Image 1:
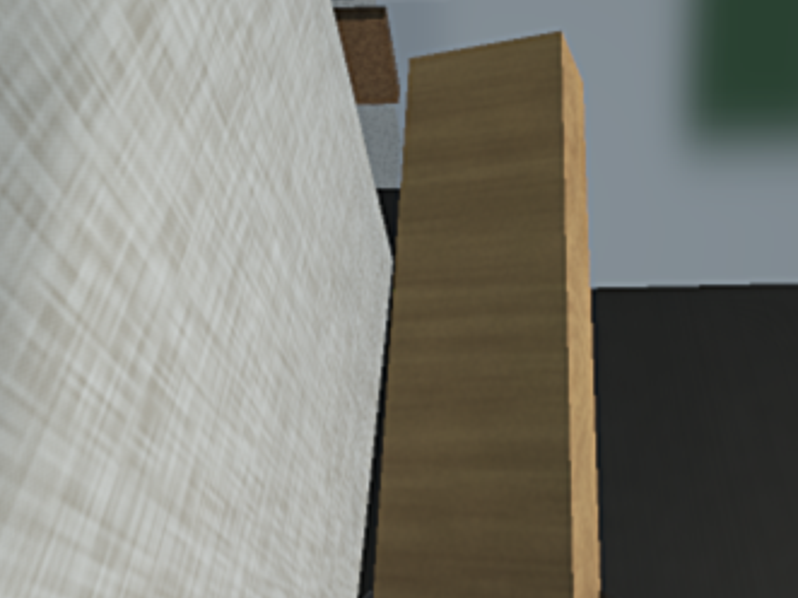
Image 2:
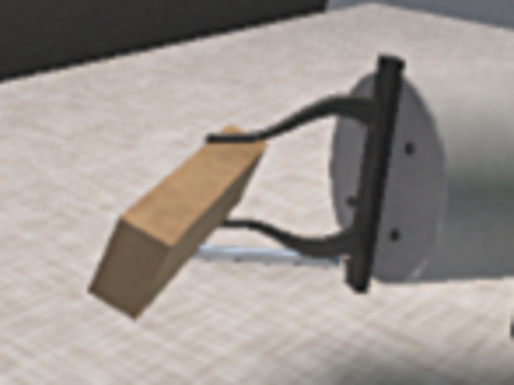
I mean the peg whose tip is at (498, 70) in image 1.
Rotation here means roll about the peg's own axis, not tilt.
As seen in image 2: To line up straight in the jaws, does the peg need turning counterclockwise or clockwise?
Counterclockwise
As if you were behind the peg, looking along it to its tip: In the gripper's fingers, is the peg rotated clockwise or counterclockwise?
Counterclockwise
